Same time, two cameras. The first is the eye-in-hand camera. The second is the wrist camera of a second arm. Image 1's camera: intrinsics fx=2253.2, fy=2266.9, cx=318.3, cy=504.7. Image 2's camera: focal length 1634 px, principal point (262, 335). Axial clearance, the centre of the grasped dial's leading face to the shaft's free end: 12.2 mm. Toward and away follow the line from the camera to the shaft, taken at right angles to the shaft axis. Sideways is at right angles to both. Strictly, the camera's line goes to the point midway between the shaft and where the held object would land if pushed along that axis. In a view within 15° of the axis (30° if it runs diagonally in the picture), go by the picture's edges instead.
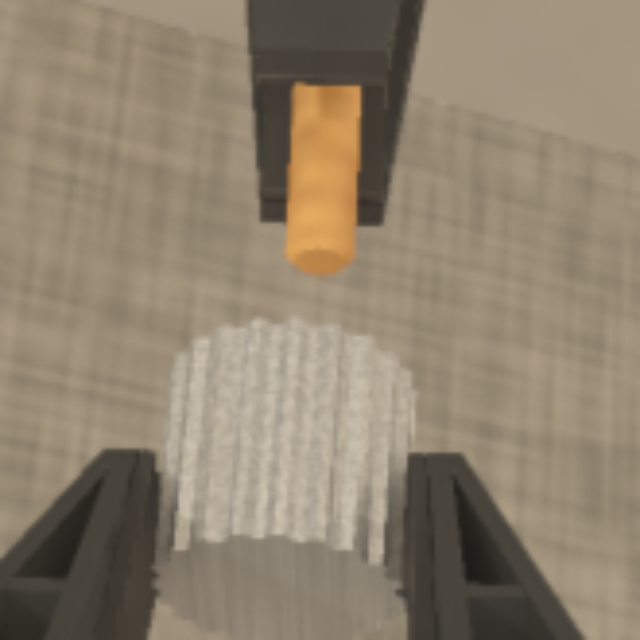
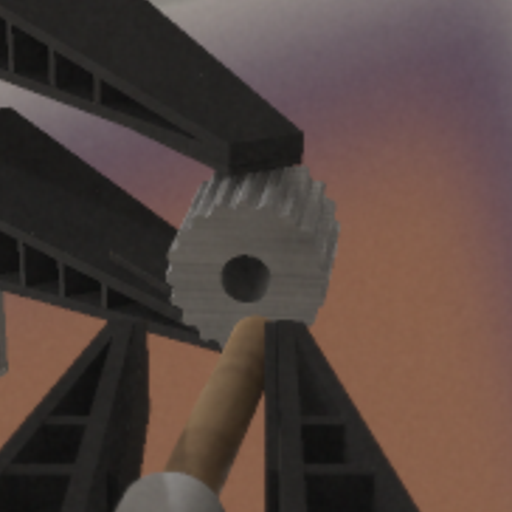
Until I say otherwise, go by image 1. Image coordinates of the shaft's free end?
(319, 262)

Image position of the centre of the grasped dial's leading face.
(293, 384)

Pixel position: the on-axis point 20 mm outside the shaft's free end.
(308, 505)

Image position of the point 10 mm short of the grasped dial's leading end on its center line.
(283, 509)

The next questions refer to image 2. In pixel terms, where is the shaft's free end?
(258, 337)

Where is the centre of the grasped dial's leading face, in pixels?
(246, 279)

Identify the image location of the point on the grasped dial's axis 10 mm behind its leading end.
(257, 245)

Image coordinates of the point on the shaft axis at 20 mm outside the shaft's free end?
(290, 268)

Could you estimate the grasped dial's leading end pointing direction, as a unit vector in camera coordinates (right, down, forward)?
[-0.13, 0.41, -0.90]

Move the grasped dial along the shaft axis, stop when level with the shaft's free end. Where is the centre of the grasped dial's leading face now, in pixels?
(223, 322)

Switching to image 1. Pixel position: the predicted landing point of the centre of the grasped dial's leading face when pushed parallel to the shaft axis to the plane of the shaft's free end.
(300, 236)

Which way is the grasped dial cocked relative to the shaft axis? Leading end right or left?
right

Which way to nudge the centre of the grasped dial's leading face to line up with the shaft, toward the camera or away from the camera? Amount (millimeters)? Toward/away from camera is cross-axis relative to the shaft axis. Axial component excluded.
3.5 mm away
